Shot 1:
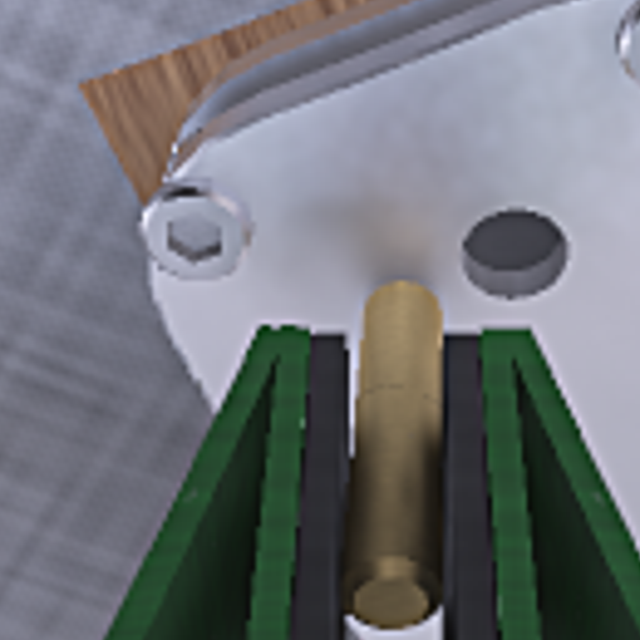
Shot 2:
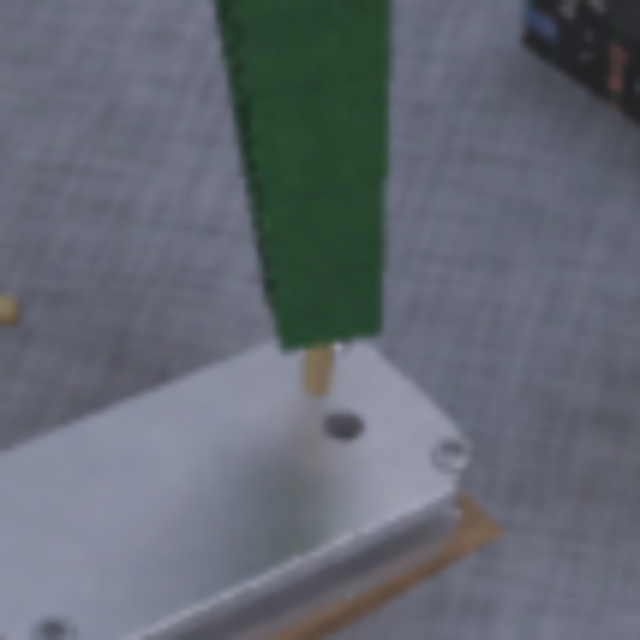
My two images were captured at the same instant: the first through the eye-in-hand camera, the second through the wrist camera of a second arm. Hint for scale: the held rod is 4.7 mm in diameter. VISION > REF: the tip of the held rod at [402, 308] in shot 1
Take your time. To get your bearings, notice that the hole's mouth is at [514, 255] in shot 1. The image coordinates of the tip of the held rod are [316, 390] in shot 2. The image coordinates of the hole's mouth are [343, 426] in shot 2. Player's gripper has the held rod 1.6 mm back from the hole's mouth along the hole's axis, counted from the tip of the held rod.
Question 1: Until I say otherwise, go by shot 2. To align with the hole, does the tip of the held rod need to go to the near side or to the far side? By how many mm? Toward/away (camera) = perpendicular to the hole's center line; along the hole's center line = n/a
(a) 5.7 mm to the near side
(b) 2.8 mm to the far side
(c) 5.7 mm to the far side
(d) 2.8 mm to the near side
a

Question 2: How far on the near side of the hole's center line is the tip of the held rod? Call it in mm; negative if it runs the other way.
-5.7

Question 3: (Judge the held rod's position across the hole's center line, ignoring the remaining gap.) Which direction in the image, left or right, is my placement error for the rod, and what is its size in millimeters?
Left, 4.7 mm
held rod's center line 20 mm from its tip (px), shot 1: [395, 487]
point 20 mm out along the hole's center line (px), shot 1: [538, 424]
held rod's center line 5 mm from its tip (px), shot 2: [318, 364]
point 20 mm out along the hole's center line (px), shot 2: [354, 323]
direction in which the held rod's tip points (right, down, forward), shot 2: [-0.08, 0.63, 0.77]
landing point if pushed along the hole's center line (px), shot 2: [315, 397]
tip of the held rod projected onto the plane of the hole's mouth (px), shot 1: [402, 296]

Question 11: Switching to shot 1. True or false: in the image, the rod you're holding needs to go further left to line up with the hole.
False

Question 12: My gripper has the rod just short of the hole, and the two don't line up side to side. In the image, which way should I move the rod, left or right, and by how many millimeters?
Right, 6.9 mm
